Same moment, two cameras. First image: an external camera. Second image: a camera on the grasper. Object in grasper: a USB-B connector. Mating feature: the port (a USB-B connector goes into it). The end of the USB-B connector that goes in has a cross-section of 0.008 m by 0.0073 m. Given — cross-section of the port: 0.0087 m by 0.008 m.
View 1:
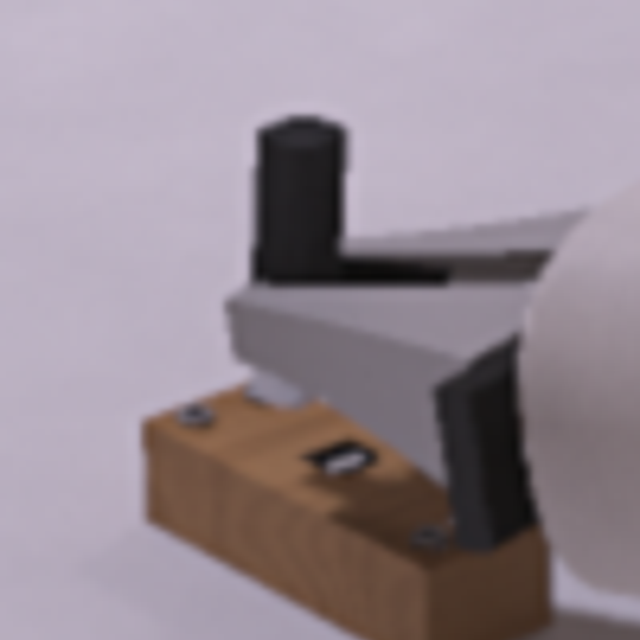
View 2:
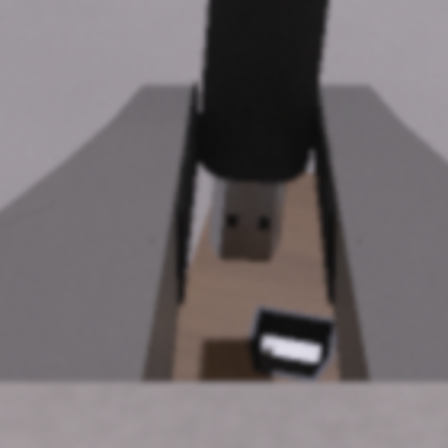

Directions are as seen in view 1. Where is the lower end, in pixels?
(290, 397)
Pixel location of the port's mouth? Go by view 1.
(343, 457)
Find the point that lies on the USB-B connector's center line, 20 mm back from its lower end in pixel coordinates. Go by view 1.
(296, 264)
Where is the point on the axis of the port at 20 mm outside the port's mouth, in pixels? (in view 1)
(343, 329)
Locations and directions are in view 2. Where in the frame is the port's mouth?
(291, 343)
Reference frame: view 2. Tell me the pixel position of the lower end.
(244, 238)
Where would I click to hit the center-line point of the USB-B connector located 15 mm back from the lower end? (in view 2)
(254, 129)
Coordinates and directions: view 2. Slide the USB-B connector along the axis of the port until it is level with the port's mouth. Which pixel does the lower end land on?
(242, 306)
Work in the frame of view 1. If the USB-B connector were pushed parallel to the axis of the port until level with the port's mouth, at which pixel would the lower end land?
(291, 461)
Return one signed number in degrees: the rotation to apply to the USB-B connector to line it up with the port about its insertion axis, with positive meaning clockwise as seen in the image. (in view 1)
11
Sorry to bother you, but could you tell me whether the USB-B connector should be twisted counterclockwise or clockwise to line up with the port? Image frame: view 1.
Clockwise
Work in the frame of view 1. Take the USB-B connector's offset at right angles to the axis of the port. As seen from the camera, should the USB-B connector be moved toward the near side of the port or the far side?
far
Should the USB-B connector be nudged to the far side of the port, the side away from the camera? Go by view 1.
Yes
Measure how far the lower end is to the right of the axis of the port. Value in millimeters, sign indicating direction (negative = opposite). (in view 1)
-7.4
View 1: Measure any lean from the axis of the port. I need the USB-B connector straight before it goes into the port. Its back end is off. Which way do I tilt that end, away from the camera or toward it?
Toward the camera.
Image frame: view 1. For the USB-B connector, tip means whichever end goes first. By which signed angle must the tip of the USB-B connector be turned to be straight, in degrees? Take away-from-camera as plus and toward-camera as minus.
+2°
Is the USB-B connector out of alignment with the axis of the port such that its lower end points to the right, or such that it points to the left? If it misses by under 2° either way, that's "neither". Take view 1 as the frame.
left
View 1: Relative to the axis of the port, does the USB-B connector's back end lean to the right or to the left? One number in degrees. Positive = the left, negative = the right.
-3
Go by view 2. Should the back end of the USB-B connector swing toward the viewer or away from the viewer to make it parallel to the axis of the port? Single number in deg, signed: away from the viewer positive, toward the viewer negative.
0
